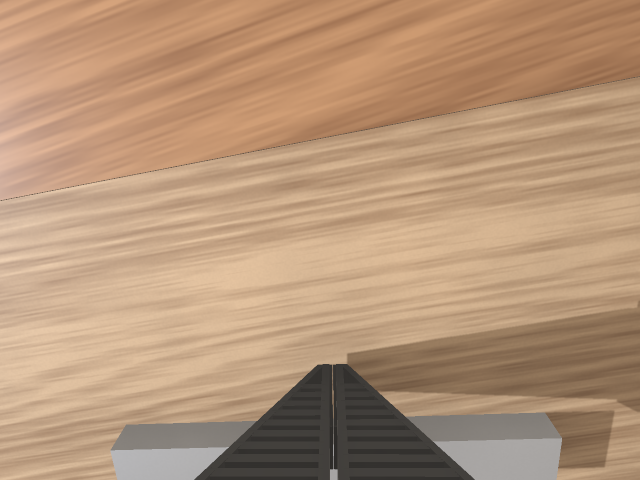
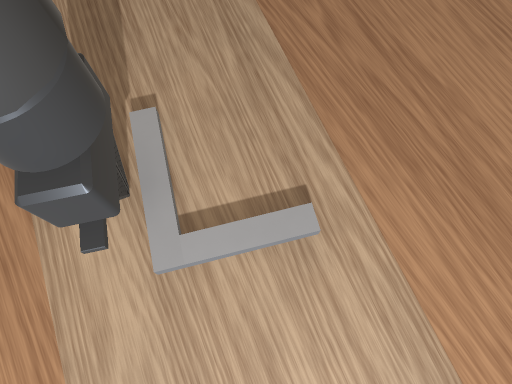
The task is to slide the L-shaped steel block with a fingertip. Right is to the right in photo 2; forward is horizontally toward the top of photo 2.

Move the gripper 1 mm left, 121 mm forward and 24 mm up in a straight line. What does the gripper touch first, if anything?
Nothing
